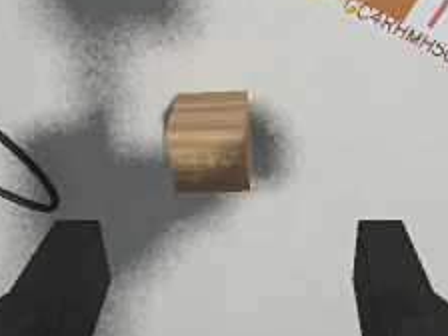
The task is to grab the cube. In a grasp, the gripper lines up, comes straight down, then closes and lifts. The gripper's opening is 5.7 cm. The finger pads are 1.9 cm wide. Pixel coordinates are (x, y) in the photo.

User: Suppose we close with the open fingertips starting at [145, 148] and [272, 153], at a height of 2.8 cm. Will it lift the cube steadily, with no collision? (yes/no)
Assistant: yes
